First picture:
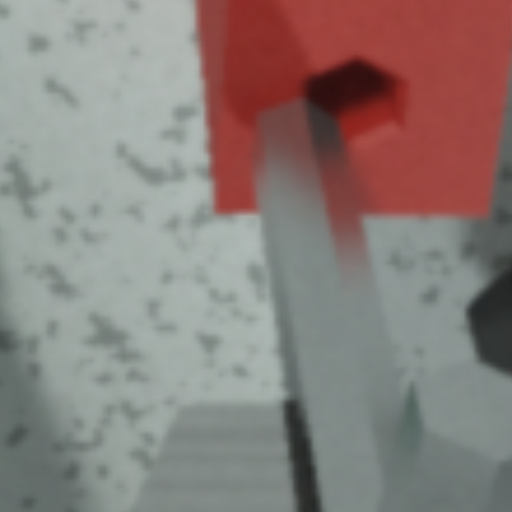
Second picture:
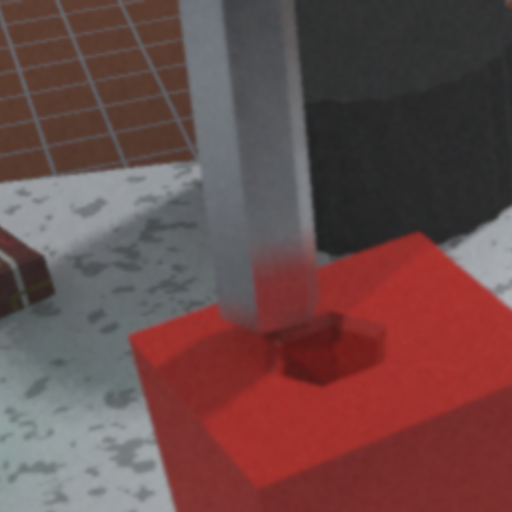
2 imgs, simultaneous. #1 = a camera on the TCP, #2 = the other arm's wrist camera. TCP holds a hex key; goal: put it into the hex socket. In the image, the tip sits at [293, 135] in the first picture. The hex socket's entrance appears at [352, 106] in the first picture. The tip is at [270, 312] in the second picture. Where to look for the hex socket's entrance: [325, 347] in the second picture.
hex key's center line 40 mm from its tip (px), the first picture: [351, 437]
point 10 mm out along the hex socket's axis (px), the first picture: [366, 175]
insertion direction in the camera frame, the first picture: [-0.01, -0.50, 0.87]
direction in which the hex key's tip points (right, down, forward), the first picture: [-0.01, -0.42, 0.91]
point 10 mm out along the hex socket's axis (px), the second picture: [306, 241]
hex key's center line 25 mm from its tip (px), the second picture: [239, 18]
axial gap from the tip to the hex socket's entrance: 1.5 mm
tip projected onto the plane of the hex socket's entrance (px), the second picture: [274, 328]
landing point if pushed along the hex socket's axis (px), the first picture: [292, 124]

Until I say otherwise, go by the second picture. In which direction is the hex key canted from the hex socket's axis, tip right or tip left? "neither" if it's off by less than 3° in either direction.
left

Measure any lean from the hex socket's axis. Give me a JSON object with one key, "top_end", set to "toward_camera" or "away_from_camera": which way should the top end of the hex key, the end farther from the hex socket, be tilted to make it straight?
{"top_end": "toward_camera"}

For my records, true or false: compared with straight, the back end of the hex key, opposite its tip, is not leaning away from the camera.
False

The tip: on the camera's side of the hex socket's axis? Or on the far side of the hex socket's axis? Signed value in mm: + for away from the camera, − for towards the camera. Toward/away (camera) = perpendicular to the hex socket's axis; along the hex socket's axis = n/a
4.2

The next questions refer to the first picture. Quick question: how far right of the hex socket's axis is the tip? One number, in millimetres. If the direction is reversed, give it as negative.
-5.6

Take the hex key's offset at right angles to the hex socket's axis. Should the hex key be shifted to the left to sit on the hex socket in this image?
No
